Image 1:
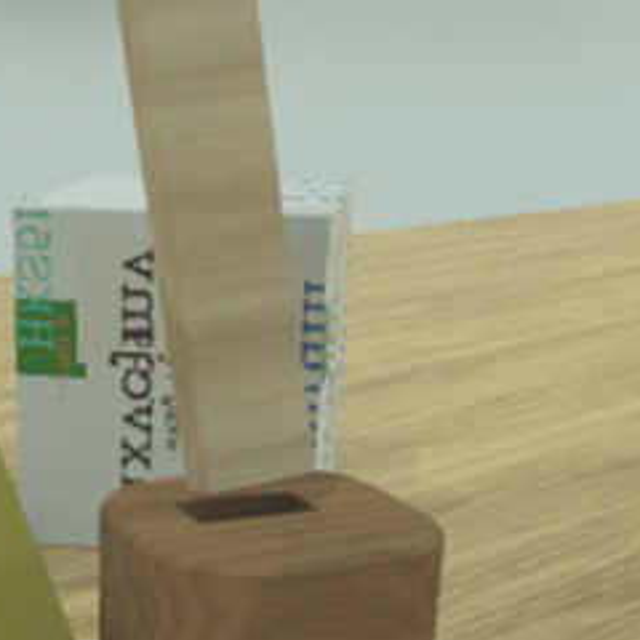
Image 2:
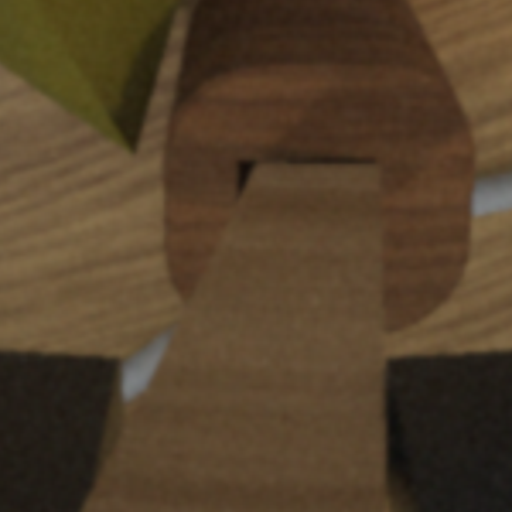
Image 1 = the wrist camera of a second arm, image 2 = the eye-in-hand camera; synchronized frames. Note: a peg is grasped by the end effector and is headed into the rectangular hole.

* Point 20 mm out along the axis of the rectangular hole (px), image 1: (253, 331)
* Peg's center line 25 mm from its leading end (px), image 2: (304, 257)
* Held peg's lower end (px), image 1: (251, 479)
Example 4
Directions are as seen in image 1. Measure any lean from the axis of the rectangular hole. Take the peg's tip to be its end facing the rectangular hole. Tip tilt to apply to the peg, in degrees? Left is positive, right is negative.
+10°
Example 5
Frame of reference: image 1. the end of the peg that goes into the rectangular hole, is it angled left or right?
right
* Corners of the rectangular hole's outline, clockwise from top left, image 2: (237, 160), (375, 158), (372, 224), (237, 225)
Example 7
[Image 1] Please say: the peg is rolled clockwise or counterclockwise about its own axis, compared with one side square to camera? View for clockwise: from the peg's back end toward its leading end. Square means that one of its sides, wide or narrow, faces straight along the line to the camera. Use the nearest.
Counterclockwise
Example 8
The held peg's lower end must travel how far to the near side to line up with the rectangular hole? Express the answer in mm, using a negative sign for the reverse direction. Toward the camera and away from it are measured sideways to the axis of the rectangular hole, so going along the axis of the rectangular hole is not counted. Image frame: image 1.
1.8
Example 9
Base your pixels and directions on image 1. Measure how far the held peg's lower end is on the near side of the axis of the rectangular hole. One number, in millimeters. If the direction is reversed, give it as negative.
-1.8
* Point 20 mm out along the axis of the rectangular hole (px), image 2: (314, 277)
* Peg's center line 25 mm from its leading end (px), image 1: (221, 257)
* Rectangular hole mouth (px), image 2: (305, 193)
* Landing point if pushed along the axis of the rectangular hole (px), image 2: (316, 181)
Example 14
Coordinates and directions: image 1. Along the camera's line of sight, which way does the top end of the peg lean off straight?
Away from the camera
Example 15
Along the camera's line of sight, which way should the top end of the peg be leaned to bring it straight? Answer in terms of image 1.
Toward the camera
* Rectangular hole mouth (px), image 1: (246, 507)
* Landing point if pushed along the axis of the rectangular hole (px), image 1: (250, 502)
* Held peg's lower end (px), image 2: (317, 191)
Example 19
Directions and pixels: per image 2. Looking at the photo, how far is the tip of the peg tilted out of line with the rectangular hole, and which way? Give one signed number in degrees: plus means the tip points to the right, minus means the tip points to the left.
5°
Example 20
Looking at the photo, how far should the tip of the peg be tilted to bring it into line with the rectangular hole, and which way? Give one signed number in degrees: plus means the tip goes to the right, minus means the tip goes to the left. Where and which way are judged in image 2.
-5°
